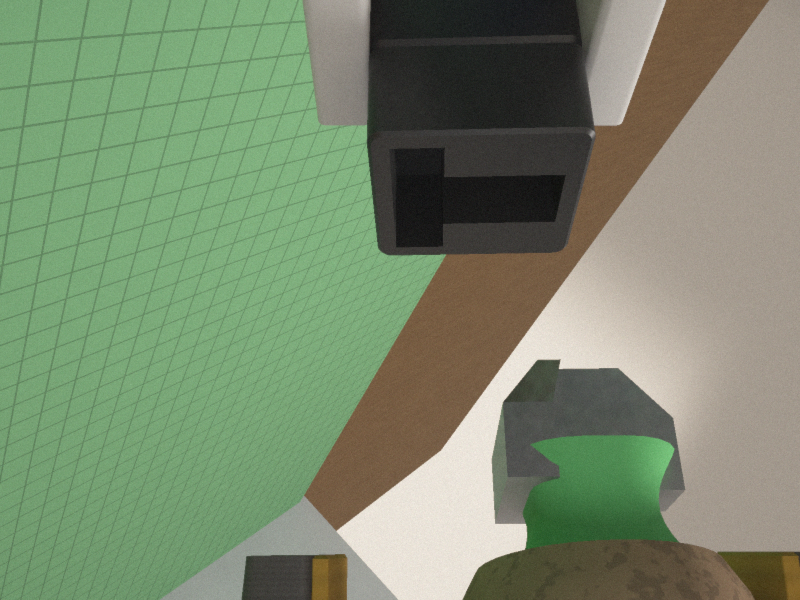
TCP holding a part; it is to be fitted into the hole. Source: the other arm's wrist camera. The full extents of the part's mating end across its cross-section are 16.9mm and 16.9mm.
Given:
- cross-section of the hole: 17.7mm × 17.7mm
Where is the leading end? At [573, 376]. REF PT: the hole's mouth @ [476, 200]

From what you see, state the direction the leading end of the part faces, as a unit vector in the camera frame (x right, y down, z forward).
[0.00, -0.87, 0.48]

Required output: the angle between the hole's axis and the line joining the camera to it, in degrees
54 deg

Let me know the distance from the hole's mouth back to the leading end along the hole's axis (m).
0.0163 m

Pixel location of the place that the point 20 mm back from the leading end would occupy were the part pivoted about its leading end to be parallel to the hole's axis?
[595, 571]

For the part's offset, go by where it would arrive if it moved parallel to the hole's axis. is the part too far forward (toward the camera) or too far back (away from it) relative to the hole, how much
too far back, 10.5 mm

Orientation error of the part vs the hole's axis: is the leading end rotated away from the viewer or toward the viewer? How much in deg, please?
0 deg

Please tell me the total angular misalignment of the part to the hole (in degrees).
0 deg
